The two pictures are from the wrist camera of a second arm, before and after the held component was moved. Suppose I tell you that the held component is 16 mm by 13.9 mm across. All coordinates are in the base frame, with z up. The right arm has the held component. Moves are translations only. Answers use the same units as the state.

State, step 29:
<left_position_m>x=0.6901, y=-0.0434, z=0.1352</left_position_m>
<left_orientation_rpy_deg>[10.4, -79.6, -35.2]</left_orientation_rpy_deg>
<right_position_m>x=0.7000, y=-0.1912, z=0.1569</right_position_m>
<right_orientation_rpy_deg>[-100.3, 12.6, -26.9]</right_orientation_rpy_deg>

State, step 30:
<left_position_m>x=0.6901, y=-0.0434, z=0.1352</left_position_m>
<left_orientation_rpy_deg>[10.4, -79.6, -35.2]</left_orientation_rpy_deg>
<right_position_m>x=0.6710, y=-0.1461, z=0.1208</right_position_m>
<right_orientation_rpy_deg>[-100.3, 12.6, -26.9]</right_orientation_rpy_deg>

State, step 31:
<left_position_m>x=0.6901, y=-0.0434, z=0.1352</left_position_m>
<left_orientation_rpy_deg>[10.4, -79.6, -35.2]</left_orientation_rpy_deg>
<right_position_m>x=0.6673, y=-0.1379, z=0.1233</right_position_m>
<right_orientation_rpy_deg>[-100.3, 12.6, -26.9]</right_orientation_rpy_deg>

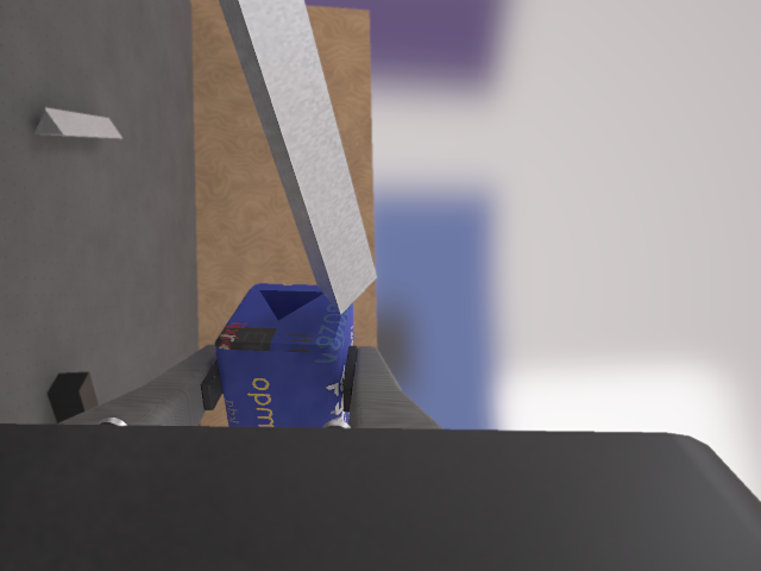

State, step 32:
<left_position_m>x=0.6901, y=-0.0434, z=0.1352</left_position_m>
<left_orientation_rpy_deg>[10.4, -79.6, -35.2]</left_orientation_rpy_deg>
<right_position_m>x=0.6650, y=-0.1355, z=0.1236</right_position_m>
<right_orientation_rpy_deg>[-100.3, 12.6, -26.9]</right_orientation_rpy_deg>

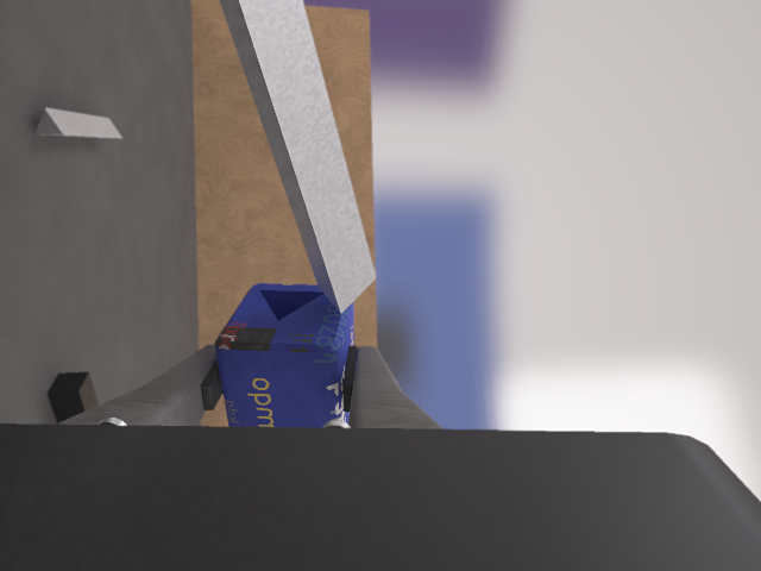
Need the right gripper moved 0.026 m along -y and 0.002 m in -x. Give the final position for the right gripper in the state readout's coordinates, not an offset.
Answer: x=0.6630, y=-0.1615, z=0.1236
